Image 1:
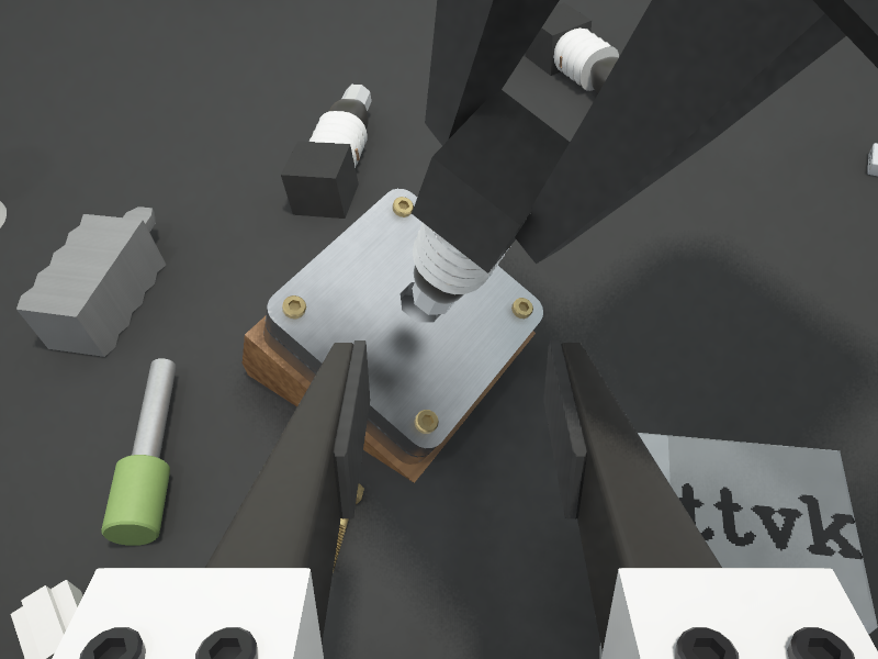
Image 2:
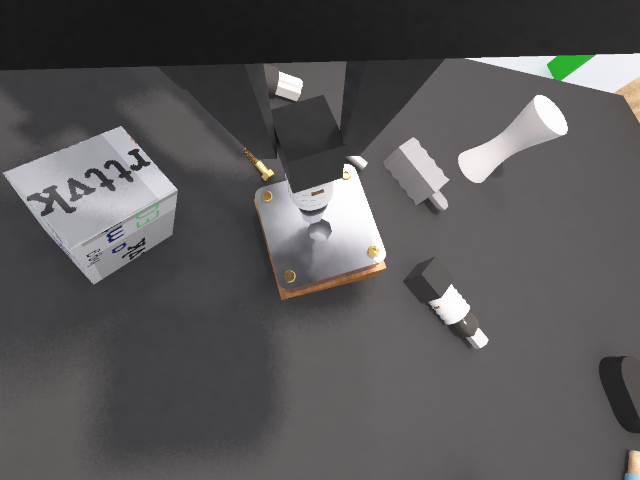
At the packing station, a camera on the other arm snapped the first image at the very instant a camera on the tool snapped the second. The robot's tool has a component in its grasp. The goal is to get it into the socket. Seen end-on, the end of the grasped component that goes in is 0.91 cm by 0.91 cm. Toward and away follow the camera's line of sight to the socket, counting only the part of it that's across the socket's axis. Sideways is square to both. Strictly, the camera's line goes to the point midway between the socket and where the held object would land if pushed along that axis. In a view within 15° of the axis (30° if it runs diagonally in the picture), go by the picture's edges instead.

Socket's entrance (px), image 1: x=422, y=302
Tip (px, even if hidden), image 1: x=433, y=295
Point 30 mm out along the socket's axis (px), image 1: x=459, y=238
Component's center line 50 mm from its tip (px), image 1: x=497, y=174
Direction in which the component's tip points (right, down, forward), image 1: [-0.22, 0.34, 0.91]
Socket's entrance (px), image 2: x=319, y=229
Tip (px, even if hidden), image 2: x=312, y=213
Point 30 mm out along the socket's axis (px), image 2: x=321, y=207
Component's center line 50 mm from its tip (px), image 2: x=307, y=140
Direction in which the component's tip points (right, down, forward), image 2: [0.01, 0.34, 0.94]
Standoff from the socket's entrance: 13.0 mm
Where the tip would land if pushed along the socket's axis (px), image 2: x=312, y=222
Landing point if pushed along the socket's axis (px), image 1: x=418, y=319
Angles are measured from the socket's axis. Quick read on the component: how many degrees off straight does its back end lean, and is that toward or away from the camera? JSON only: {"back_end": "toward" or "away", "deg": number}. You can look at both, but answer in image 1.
{"back_end": "toward", "deg": 5}
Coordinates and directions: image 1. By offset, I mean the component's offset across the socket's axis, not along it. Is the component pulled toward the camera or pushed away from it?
pulled
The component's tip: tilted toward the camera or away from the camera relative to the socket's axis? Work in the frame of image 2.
Toward
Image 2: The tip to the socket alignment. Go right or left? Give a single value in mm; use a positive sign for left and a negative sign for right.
-3.5
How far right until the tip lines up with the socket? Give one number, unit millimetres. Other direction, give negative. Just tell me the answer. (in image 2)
3.5
